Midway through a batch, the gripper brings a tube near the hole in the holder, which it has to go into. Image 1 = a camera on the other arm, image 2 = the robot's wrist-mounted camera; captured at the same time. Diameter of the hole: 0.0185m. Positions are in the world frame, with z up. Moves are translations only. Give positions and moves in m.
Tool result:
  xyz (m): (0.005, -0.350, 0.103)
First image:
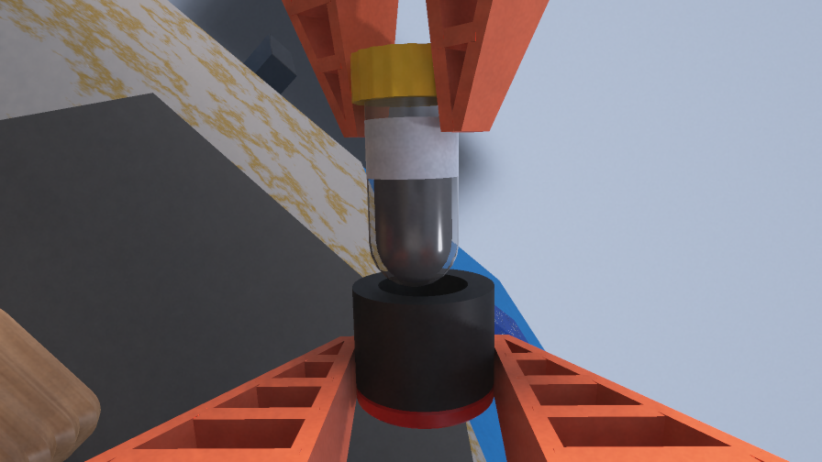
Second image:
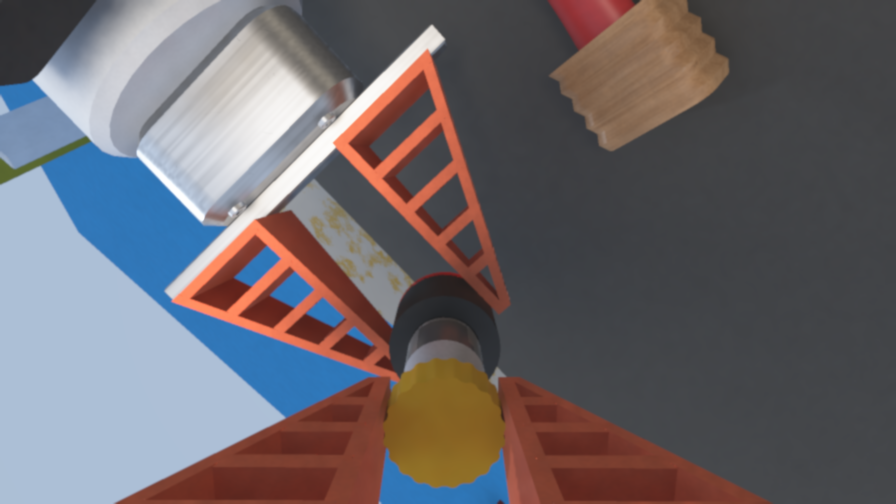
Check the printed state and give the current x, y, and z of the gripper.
(0.005, -0.350, 0.103)
